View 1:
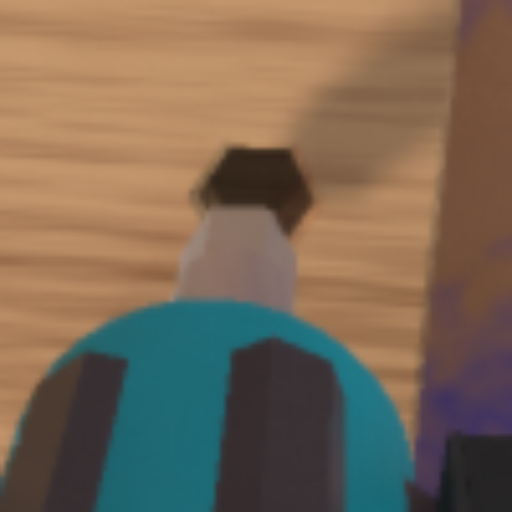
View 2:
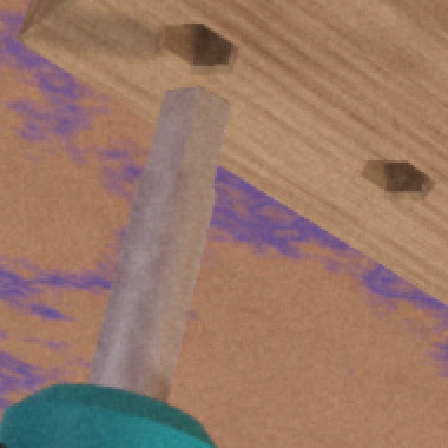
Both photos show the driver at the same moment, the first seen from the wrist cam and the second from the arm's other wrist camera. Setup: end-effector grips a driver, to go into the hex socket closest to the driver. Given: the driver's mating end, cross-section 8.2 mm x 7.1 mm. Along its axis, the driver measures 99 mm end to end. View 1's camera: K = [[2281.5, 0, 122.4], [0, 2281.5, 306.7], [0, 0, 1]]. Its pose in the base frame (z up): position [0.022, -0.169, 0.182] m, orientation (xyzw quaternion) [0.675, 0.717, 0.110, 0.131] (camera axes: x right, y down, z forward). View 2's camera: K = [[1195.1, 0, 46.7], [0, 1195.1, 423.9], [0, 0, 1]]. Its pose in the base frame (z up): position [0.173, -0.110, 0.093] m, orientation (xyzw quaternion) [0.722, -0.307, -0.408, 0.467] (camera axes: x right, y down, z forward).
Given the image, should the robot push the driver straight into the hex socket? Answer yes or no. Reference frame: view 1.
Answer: No. Tilt the driver's back end 3° right, pivoting on its tip. Turn it 2° clockwise, as seen from its back end. Move the driver 1.4 mm right and 1.8 mm toward the camera. Then push it straight in.
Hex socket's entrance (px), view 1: [256, 200]
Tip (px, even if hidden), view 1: [239, 252]
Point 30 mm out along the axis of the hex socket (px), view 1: [264, 342]
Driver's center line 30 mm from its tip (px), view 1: [218, 427]
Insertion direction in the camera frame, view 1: [0.04, -0.34, 0.94]
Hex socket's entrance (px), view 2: [195, 50]
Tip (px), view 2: [197, 104]
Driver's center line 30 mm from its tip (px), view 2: [133, 367]
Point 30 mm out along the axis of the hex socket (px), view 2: [115, 300]
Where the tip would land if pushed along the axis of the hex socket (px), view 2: [214, 49]
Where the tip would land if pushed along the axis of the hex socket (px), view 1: [238, 224]
